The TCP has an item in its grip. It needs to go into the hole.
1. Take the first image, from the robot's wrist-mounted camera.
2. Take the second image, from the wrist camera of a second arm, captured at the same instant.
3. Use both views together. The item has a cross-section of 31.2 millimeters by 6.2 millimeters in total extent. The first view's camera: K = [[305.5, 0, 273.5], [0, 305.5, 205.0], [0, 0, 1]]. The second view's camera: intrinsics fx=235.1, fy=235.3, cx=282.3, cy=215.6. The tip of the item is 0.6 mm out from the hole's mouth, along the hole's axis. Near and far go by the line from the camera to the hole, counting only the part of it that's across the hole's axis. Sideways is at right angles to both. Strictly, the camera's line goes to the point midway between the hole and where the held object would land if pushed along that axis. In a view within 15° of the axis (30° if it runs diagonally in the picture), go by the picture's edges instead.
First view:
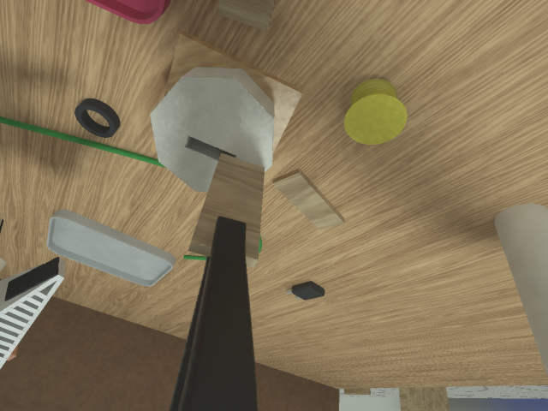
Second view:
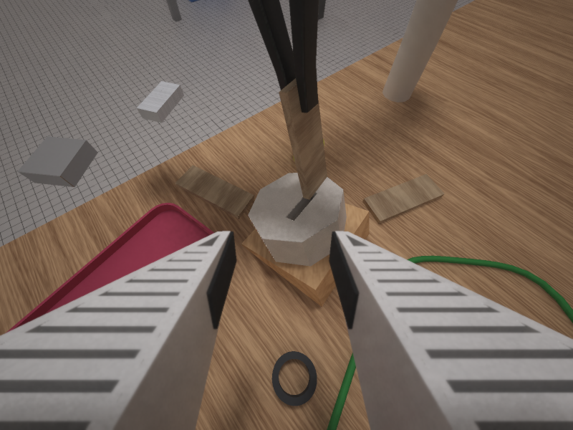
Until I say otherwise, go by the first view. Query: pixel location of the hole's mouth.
[210, 151]
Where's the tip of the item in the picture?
[241, 164]
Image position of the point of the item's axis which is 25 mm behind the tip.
[238, 183]
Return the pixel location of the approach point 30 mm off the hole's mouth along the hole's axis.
[201, 171]
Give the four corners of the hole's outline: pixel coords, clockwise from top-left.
[188, 136], [236, 156], [232, 166], [185, 147]
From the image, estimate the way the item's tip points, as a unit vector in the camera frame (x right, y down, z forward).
[0.01, -0.58, 0.81]
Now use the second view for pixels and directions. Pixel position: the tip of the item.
[315, 187]
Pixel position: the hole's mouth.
[301, 204]
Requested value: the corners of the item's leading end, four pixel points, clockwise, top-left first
[321, 175], [327, 176], [309, 200], [303, 197]
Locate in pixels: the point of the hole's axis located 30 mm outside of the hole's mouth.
[293, 177]
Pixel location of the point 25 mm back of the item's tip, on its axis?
[311, 164]
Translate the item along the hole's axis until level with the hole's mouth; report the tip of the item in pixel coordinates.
[315, 187]
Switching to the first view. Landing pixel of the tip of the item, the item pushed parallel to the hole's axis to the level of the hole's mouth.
[242, 163]
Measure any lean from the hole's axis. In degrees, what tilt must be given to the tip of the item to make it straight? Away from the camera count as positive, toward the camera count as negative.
+2.3°
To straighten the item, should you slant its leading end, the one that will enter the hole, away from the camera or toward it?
away
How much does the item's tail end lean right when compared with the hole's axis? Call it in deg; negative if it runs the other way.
1.2
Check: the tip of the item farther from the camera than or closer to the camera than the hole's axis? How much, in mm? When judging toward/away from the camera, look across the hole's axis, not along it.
0 mm
